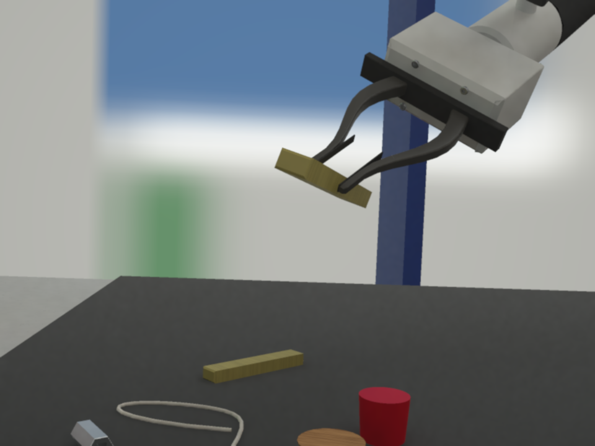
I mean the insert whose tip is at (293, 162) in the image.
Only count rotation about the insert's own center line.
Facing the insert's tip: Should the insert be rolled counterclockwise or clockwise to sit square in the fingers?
clockwise

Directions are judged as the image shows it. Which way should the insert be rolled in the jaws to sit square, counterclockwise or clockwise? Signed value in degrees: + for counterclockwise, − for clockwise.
-12
